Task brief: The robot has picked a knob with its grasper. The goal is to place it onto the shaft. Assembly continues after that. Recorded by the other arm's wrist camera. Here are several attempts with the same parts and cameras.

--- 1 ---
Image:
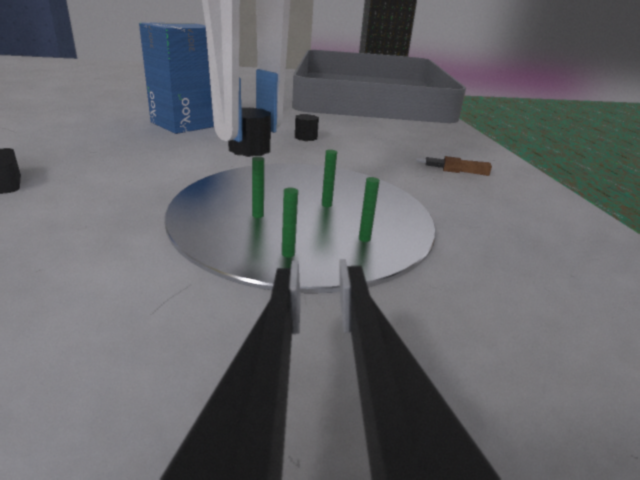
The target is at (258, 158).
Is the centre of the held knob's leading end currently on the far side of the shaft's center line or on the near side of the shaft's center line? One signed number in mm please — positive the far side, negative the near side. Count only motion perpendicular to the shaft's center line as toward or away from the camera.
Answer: -6.6
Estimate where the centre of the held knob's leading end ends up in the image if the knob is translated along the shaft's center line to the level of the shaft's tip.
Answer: (249, 162)

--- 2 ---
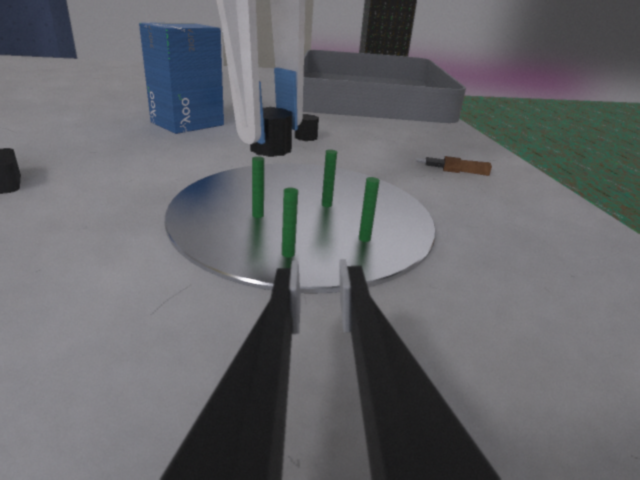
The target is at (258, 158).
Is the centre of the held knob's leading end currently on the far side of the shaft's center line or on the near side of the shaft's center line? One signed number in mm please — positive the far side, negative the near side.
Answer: -6.1
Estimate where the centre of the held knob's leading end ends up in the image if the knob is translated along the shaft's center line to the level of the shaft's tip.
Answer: (270, 163)

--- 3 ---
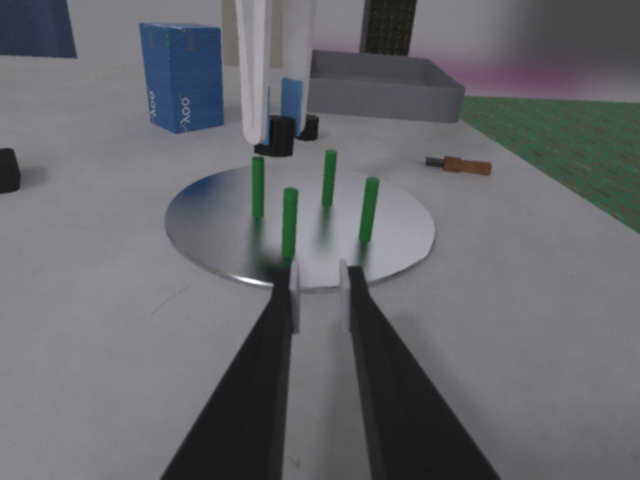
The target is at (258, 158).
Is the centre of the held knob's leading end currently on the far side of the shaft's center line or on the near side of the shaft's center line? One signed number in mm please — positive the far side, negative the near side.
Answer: +4.8
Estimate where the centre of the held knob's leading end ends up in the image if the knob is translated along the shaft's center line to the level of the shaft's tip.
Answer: (273, 155)

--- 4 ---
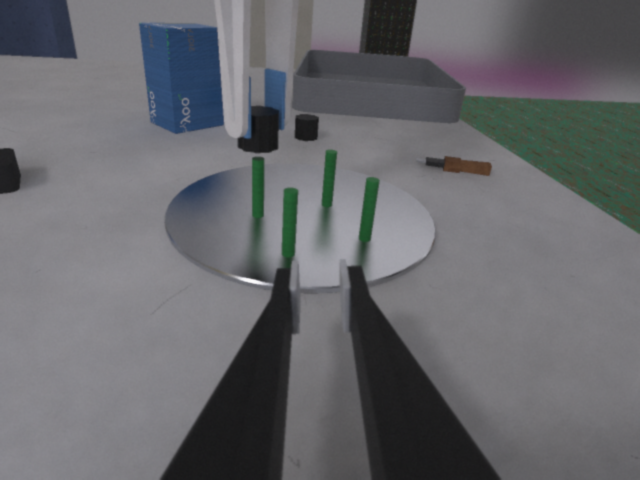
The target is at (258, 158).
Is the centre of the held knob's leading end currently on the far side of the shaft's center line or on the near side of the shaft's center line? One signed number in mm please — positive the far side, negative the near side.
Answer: 0.0
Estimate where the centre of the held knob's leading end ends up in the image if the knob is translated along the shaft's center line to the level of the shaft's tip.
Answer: (258, 158)

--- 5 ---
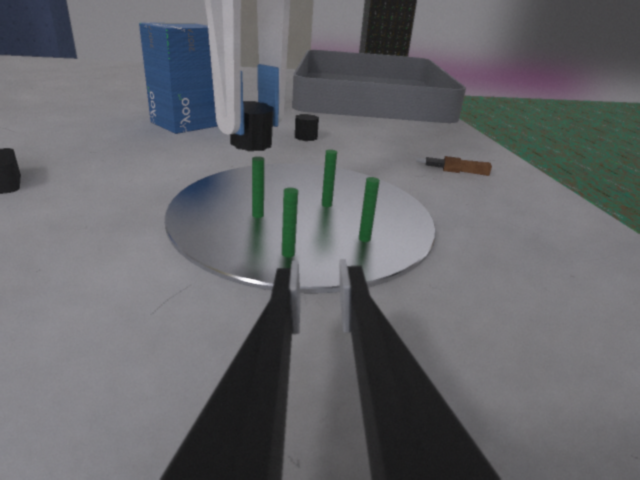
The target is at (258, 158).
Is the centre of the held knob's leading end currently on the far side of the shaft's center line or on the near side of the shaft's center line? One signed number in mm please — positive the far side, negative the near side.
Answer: -2.8
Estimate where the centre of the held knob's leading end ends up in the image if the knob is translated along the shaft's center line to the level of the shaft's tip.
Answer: (251, 160)

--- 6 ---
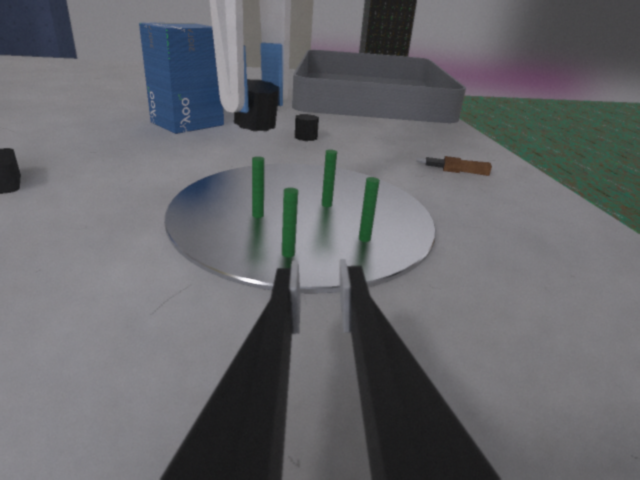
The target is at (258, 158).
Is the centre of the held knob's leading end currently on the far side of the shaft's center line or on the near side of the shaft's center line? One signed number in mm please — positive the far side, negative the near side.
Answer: -1.4
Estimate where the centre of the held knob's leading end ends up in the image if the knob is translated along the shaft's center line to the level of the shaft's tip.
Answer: (255, 159)

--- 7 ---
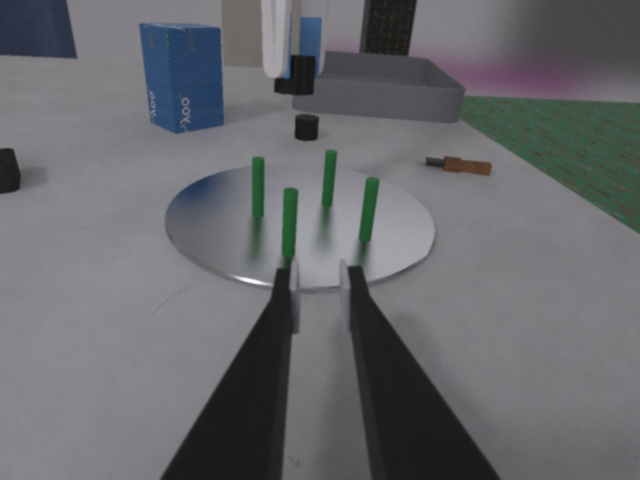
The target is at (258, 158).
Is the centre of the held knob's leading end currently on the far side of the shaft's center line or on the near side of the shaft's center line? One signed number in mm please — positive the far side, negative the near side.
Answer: +16.6
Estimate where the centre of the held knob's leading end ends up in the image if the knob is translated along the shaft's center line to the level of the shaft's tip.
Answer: (291, 149)

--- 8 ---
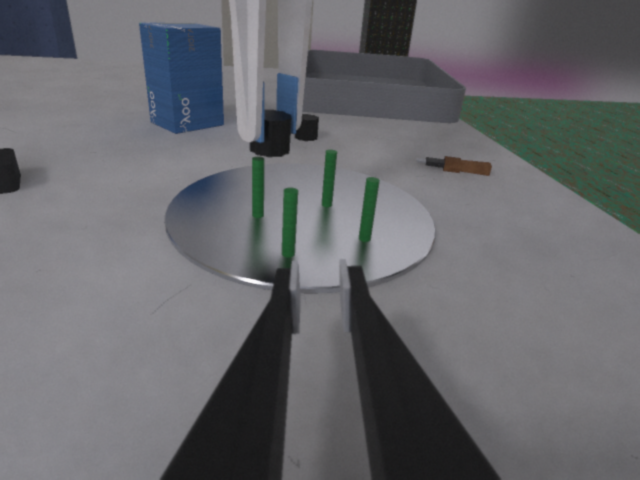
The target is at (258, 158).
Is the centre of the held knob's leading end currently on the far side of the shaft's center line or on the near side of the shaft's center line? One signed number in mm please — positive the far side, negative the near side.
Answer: +1.3
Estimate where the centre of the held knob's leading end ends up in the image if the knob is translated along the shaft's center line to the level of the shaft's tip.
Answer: (269, 158)
